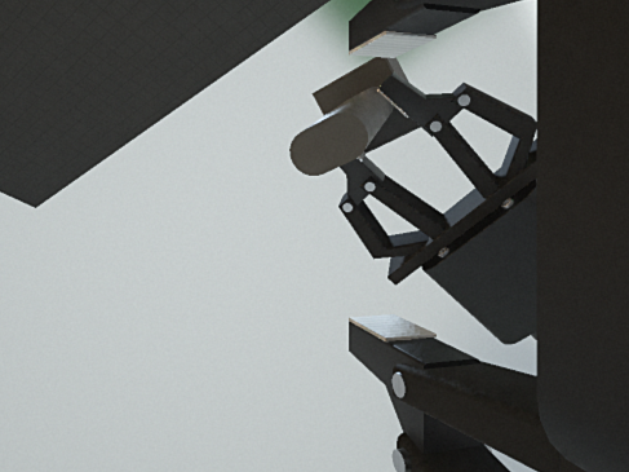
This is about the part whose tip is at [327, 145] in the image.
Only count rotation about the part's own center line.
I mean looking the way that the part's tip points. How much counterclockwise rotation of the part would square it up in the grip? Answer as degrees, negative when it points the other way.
-18

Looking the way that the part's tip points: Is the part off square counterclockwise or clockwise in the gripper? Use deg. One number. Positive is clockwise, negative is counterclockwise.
-18

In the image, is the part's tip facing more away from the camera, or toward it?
toward
